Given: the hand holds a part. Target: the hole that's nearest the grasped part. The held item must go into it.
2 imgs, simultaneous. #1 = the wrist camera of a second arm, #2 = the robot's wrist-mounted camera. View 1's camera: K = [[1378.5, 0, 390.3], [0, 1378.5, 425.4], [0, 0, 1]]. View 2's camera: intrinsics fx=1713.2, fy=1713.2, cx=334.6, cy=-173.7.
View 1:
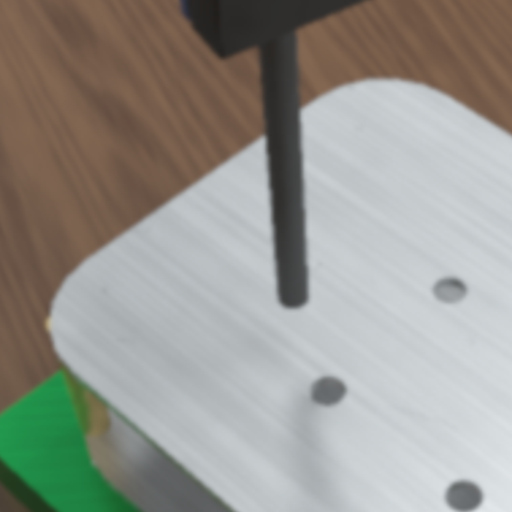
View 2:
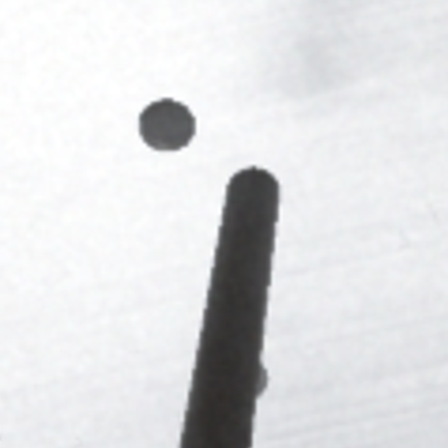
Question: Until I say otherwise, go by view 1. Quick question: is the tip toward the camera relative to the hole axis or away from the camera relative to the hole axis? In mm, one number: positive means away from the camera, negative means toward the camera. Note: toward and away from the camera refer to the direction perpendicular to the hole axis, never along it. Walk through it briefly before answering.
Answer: View 1: tip at [293, 298], hole at [328, 390]
View 2: tip at [253, 189], hole at [166, 125]
Let g be the gap along the axis, d the offset away from view 1's camera, and s the offset to the right in view 1
s ≈ -3.6 mm
In view 1 it looks 12.6 mm out along the axis: 0.6 g + 0.8 d + 0.01 s = 12.6
In view 2 it looks 7.7 mm across the axis (right is positive): 0.97 d - 0.25 s = 7.7
Solving: g = 11.7 mm, d = 7.0 mm
So: 7.0
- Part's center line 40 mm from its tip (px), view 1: [278, 63]
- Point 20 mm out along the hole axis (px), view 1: [321, 295]
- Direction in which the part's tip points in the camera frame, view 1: [-0.02, 0.57, 0.82]
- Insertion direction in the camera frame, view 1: [0.01, 0.58, 0.82]
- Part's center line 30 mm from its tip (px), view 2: [219, 418]
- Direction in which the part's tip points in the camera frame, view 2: [0.02, -0.27, 0.96]
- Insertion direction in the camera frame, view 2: [0.00, -0.25, 0.97]
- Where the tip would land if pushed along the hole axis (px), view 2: [260, 126]
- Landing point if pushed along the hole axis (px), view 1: [298, 352]
